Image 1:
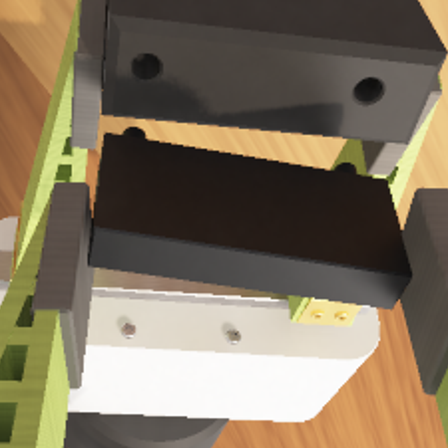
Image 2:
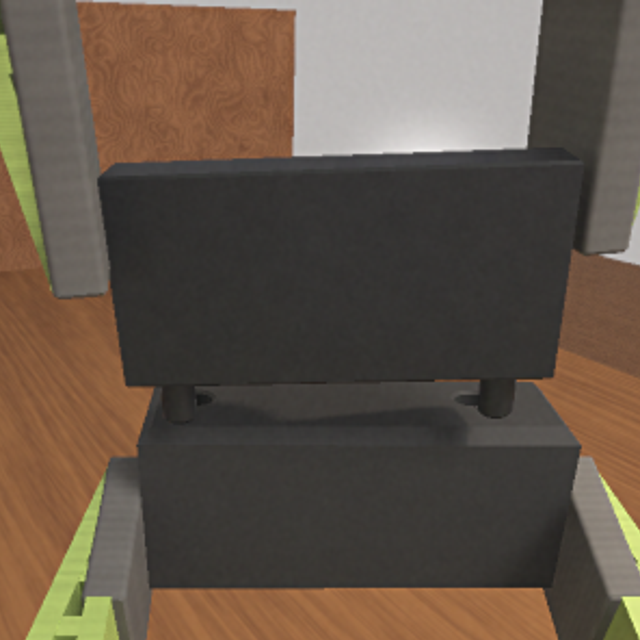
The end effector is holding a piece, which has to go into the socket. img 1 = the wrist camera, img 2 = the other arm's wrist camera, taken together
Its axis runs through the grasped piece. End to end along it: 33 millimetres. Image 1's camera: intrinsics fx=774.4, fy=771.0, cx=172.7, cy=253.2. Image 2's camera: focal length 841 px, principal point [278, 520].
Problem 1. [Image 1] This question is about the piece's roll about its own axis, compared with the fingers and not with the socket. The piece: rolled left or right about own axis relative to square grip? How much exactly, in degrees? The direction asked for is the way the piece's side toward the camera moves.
10.7° right
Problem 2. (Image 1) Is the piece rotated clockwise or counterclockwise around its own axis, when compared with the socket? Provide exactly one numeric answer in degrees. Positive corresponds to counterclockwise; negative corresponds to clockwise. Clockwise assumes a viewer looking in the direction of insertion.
-3.2
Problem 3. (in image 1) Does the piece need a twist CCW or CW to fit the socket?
It needs a 3.2° twist CCW.
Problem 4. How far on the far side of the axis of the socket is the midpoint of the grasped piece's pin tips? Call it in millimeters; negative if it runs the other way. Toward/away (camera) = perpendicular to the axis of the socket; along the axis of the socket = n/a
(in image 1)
13.7
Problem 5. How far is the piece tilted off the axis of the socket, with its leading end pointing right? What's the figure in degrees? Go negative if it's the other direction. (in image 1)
3.2
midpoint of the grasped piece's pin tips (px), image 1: [241, 152]
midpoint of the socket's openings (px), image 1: [259, 80]
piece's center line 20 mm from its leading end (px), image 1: [246, 219]
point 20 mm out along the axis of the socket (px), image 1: [272, 141]
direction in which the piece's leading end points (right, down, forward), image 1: [0.01, -0.72, 0.70]
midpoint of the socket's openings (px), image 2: [333, 397]
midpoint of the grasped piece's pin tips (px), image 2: [336, 415]
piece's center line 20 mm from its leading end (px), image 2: [335, 273]
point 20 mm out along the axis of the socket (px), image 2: [339, 270]
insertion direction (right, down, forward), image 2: [-0.01, 0.86, 0.51]
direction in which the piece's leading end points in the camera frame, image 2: [0.04, 0.84, 0.54]
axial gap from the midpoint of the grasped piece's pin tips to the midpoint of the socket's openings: 3.5 mm
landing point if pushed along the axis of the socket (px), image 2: [335, 438]
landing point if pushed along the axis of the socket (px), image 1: [239, 142]
